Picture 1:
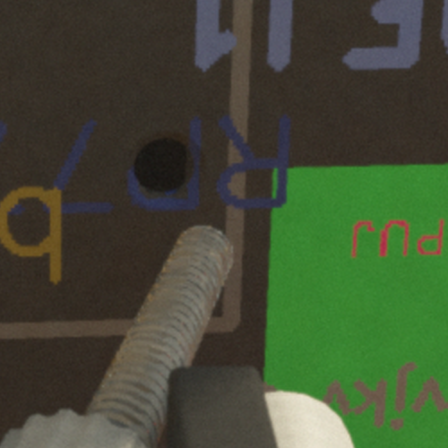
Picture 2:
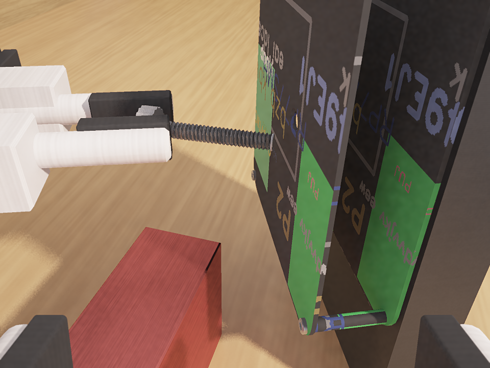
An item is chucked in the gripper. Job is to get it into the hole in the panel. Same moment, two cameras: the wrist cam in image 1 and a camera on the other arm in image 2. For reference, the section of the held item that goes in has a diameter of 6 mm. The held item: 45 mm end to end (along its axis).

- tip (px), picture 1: (205, 251)
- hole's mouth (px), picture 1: (165, 170)
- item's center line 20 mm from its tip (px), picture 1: (156, 354)
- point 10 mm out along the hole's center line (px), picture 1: (178, 211)
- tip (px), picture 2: (273, 142)
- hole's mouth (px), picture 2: (293, 121)
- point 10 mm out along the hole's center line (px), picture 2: (264, 122)
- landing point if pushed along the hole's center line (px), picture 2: (294, 141)
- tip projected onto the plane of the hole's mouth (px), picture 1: (193, 219)

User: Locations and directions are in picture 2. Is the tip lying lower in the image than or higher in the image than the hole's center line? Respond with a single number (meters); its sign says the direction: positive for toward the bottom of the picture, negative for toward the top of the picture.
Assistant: 0.0065

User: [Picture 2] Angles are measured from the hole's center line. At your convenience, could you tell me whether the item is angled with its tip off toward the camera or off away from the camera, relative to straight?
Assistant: Toward

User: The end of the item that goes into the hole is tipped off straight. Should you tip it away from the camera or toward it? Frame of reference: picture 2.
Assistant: away

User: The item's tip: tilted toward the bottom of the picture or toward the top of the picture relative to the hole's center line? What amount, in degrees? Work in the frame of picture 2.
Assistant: 10 deg down

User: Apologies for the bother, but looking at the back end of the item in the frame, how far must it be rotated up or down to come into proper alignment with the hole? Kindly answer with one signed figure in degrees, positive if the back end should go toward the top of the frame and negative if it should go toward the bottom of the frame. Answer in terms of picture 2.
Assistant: -10°
